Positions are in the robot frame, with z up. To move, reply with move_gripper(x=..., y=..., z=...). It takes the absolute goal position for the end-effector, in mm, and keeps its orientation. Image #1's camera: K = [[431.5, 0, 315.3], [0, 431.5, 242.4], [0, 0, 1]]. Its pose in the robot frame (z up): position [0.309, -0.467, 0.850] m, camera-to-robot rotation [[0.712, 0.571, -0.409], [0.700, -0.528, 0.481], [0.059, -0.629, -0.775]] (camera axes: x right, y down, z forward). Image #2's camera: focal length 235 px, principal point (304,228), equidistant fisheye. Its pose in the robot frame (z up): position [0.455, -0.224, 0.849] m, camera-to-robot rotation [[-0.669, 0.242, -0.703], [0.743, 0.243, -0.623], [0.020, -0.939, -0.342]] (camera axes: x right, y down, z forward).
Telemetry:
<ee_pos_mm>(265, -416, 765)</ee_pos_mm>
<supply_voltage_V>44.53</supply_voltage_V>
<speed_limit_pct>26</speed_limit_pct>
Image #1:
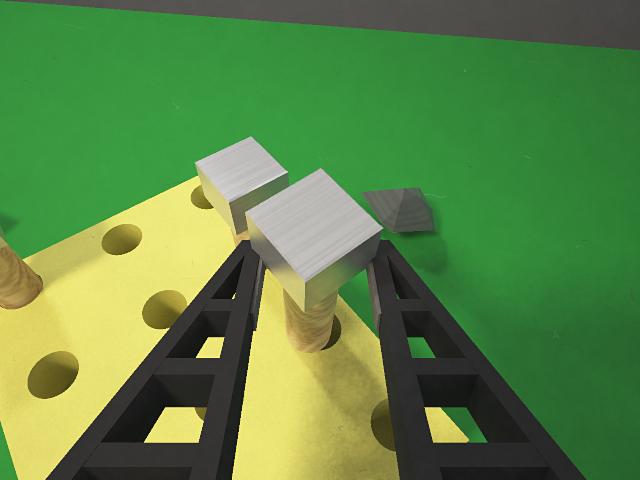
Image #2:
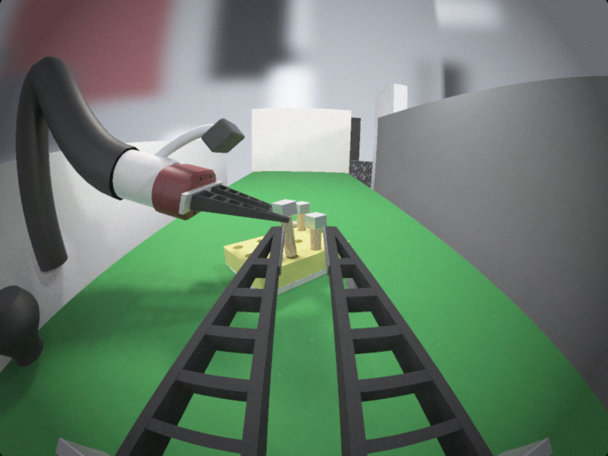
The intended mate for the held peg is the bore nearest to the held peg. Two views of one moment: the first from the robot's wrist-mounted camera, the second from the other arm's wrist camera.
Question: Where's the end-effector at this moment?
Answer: (265, -416, 765)
